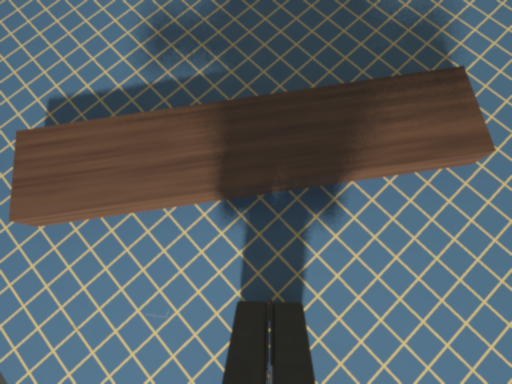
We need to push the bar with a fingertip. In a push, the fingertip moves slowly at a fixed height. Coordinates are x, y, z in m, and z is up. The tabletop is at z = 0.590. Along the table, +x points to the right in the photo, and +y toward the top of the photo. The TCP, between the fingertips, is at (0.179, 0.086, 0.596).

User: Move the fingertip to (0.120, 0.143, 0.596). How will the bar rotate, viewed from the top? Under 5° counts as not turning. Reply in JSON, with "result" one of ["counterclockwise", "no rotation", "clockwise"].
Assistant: {"result": "clockwise"}
